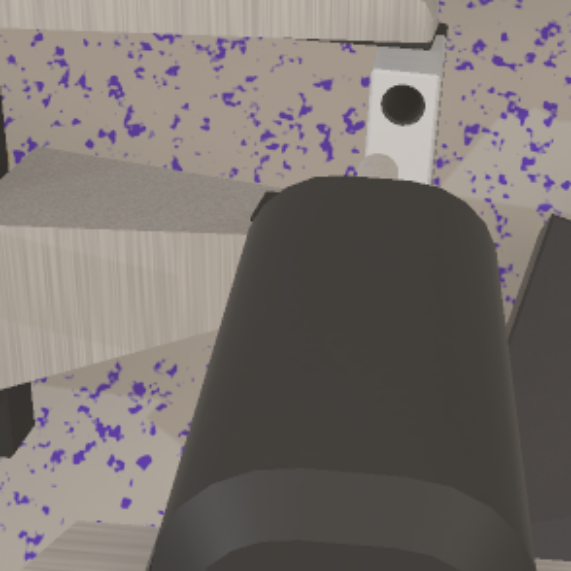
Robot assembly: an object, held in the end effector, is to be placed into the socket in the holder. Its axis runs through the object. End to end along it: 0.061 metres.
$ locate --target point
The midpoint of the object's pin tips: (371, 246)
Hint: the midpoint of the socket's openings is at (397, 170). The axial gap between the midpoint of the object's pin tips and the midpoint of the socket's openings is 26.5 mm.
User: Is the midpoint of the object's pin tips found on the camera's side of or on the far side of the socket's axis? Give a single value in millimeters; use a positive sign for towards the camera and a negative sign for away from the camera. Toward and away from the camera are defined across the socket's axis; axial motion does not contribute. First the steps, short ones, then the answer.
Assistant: Leading end at (371, 246), socket at (397, 170)
Gap along the axis ≈ 26.5 mm
Pushed straight in, it lands at (393, 150)
Its miss has a component of 19.4 px towards the camera
Scale that way ≈ 6.79 px/mm
Offset = 19.4 / 6.79 = 2.9 mm
Final answer: 2.9
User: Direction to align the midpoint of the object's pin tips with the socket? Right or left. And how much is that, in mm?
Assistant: Right, 1.1 mm
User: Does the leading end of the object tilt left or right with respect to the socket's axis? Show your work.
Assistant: Leading end at (371, 246)
30 mm back along its center line: (357, 415)
If it were straight, that would be at (334, 414)
The difference has a component of 22.9 px right
At about 11.5 px/mm, that's 22.9 / 11.5 = 2.0 mm
Its tail end leans asin(2.0 / 30) = 4° that way, so its leading end points left
Final answer: Left
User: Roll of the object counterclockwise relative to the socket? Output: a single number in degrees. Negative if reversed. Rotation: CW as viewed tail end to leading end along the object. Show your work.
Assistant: Across its leading end, its midline runs from (353, 245) to (390, 248)
Matched to the socket, that would run from (353, 245) to (390, 248)
So it's rolled about 0°
Final answer: 0
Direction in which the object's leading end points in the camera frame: [0.03, -0.37, 0.93]
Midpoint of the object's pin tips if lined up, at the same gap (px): (377, 270)
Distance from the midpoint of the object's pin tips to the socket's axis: 3.1 mm
